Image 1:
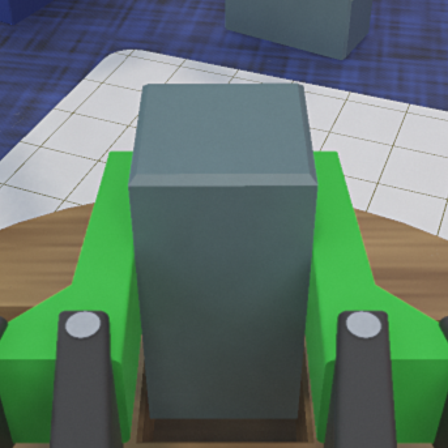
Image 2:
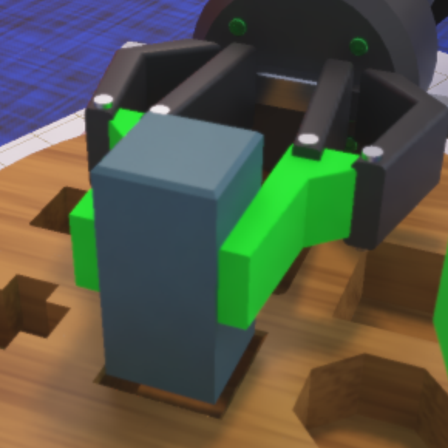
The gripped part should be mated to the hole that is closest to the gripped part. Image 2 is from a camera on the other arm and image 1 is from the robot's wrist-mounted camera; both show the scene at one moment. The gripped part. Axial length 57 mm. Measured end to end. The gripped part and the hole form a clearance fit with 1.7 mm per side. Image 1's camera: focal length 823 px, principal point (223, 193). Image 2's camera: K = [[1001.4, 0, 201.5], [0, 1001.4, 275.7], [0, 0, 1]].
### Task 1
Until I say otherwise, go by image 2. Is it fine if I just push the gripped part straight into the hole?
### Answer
Yes. It's lined up and straight, so push it straight in.

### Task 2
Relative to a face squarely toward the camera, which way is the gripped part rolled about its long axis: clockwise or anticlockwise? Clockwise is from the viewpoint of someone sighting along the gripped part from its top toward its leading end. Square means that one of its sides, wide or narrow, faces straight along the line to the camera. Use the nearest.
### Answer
clockwise
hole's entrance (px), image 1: (225, 372)
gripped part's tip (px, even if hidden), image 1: (223, 364)
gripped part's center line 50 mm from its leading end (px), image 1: (223, 161)
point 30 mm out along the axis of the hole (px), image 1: (225, 261)
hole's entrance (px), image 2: (183, 356)
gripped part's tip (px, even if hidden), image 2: (182, 356)
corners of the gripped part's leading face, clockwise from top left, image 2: (156, 313), (248, 337), (211, 403), (113, 375)
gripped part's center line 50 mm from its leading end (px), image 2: (179, 176)
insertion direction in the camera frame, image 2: [0.00, 0.80, 0.61]
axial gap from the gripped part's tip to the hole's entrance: 1.1 mm
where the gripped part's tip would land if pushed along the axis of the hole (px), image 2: (182, 359)
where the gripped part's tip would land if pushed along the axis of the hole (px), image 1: (223, 368)
